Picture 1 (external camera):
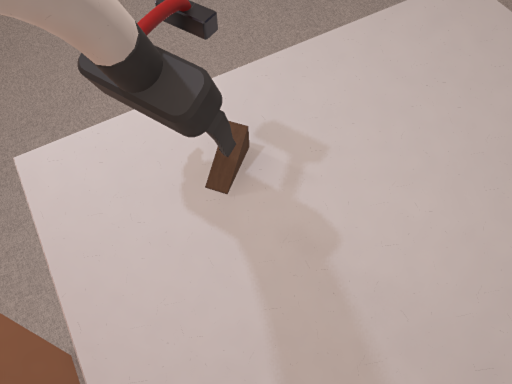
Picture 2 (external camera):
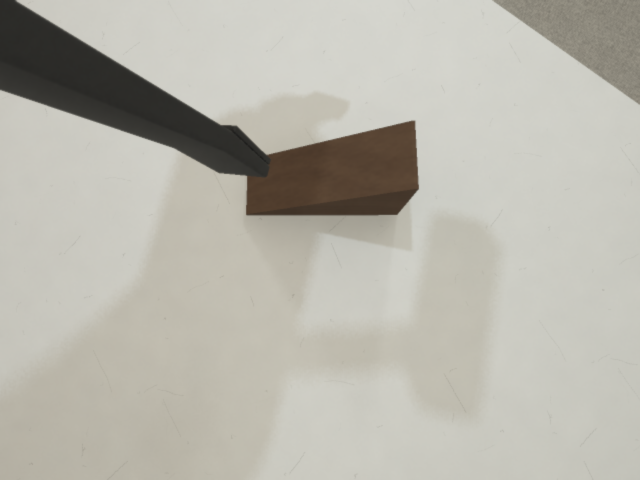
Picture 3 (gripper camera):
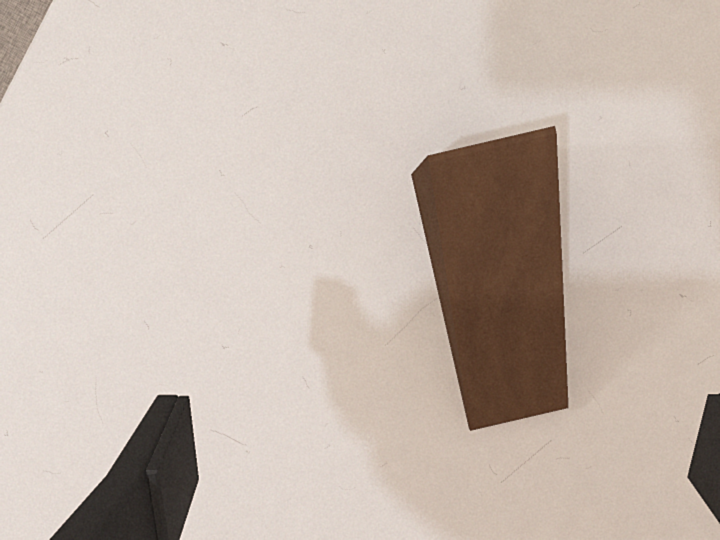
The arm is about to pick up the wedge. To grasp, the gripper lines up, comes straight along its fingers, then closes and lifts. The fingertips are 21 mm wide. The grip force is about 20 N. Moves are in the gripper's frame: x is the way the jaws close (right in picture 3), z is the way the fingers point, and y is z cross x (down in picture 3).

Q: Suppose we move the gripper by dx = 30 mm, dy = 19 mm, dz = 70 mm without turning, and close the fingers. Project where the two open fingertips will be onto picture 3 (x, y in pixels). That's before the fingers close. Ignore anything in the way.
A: [345, 346] and [668, 345]

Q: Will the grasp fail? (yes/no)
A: yes

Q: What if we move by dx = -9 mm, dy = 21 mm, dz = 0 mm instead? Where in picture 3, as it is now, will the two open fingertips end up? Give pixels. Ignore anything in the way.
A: [164, 517] and [636, 514]

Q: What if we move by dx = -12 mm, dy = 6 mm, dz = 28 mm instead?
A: [174, 386] and [587, 385]

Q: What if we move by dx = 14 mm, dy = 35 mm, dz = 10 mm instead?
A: [276, 533] and [703, 530]

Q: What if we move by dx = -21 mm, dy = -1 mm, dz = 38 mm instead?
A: [144, 341] and [542, 340]
